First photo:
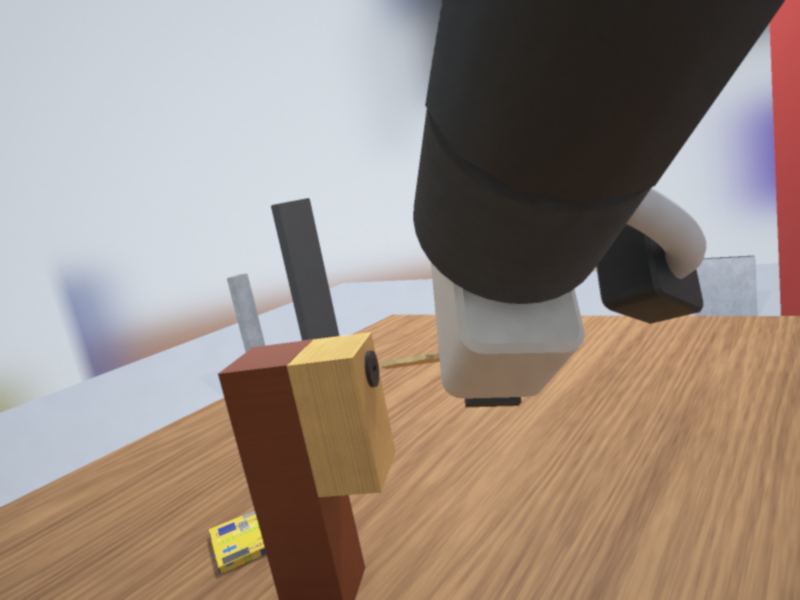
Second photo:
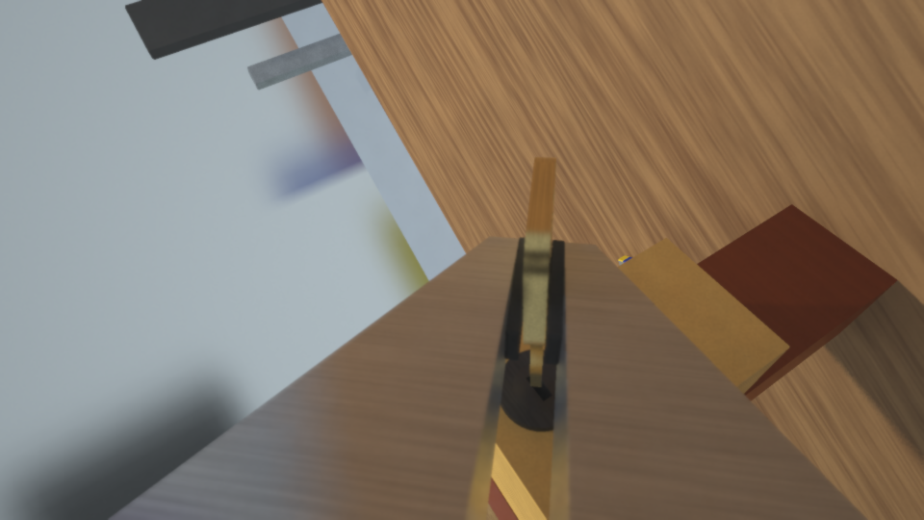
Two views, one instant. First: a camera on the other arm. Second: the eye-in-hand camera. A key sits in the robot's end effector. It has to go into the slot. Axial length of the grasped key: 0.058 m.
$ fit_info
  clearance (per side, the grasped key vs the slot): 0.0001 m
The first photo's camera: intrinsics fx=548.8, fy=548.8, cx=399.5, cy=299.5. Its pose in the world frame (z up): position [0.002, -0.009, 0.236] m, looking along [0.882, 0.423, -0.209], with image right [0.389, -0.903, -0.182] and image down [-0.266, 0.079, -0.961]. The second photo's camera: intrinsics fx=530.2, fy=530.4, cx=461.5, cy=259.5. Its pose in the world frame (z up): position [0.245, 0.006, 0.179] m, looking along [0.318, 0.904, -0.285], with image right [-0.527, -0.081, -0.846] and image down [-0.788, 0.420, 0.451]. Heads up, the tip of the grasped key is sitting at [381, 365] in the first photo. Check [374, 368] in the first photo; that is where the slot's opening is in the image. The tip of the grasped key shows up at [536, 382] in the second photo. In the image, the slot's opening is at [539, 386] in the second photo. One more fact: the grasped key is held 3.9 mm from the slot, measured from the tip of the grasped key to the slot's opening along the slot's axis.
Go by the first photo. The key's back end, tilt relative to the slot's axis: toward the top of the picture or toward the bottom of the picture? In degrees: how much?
Up, 1°
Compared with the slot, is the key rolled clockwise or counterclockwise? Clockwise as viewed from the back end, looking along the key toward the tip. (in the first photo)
Clockwise
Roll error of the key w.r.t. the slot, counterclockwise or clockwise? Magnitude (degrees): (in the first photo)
Clockwise, 41°
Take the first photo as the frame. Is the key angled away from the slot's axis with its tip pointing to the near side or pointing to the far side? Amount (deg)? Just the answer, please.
Near side, 6°
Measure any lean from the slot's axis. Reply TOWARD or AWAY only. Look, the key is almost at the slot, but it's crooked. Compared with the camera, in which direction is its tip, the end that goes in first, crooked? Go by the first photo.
TOWARD
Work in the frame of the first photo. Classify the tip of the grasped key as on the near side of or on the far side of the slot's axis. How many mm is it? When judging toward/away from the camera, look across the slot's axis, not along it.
Near side, 0.4 mm
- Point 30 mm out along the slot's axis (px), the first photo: [428, 362]
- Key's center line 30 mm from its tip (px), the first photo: [435, 357]
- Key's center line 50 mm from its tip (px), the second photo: [540, 232]
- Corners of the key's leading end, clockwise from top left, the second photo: [530, 378], [541, 379], [541, 387], [530, 386]
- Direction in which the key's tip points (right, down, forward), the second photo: [0.09, 0.67, 0.74]
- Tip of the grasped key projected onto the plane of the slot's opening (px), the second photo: [534, 389]
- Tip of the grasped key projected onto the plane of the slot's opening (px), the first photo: [374, 366]
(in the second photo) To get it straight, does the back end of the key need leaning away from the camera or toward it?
Toward the camera
